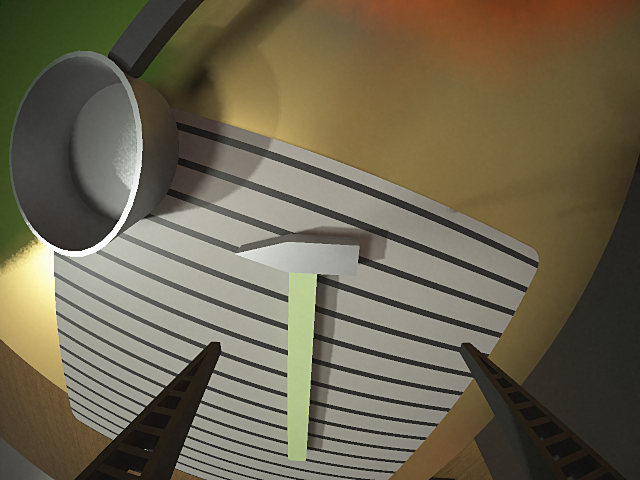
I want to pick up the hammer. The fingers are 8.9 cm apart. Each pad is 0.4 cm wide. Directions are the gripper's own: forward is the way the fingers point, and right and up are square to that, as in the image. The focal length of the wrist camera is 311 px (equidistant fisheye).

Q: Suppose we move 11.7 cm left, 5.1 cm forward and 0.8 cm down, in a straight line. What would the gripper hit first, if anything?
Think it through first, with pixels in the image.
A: Path of the gripper's tip: (344, 352) to (131, 293)
Height above the table: 11.5 cm to 6.4 cm
Nothing is in the way.
Answer: Nothing

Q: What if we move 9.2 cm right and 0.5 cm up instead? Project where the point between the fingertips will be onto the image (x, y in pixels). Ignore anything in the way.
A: (554, 325)

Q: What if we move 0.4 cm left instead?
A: (332, 352)

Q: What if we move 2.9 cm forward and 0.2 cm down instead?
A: (339, 317)

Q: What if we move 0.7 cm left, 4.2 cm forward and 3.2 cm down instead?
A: (321, 353)
